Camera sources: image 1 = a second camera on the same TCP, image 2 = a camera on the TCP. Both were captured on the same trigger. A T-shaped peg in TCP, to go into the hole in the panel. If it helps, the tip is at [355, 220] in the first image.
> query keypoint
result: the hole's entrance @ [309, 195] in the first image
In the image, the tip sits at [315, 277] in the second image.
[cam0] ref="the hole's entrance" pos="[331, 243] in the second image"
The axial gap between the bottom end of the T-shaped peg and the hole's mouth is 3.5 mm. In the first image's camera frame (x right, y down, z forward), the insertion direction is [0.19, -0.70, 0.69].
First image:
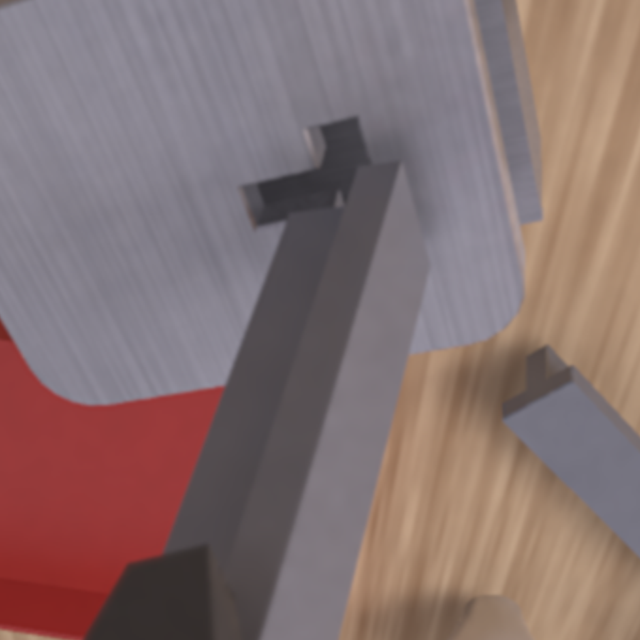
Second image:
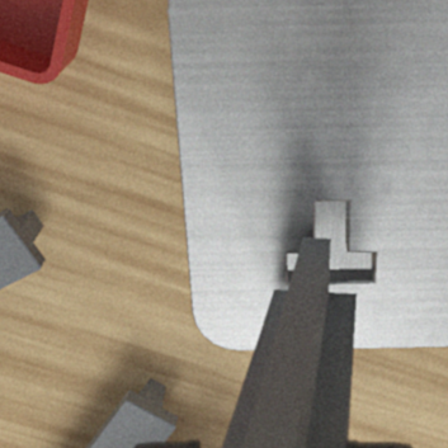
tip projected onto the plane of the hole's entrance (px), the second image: [315, 269]
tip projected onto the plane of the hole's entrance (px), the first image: [358, 206]
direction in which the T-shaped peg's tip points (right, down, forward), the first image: [0.27, -0.78, 0.57]
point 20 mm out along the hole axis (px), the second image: [337, 289]
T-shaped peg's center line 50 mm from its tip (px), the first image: [260, 518]
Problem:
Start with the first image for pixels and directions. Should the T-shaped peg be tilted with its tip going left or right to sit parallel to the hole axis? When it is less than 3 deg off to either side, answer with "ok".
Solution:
left
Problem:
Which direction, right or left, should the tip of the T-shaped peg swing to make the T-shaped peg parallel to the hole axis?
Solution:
left
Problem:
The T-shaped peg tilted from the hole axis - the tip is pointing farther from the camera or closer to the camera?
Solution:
closer
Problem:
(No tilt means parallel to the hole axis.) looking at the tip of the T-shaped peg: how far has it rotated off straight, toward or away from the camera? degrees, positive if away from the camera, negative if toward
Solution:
-9°
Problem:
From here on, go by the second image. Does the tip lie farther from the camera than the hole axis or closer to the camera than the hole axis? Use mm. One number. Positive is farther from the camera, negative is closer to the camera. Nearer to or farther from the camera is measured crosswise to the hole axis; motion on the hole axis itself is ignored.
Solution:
6
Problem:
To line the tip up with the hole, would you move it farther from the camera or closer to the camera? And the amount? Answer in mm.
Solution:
closer, 6 mm
